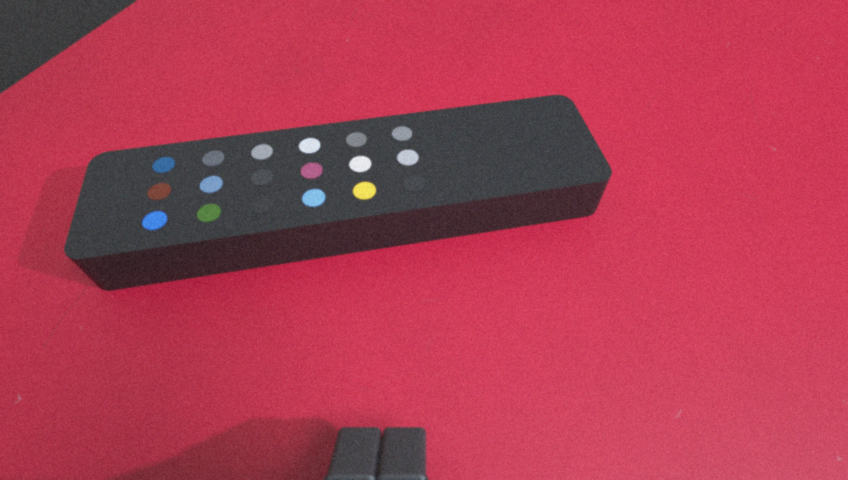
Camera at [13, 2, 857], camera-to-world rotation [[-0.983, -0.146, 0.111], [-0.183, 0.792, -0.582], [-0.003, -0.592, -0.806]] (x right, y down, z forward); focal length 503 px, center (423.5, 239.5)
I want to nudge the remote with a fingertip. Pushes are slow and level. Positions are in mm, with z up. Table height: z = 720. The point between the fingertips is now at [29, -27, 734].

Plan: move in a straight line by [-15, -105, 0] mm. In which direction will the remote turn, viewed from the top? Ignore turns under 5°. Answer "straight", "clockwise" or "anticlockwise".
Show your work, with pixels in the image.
The push goes from [382, 446] to [492, 146].
In the image, it goes mostly up.
The center of mass is at [351, 184]. Projected to the push's height, it's at [349, 174].
The push's line passes right of the center of mass.
Pushing up, right of the center of mass, turns it counterclockwise.
Answer: anticlockwise

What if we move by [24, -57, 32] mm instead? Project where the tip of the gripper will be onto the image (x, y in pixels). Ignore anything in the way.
[334, 165]

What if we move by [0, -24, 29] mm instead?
[399, 296]

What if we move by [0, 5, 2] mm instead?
[376, 468]
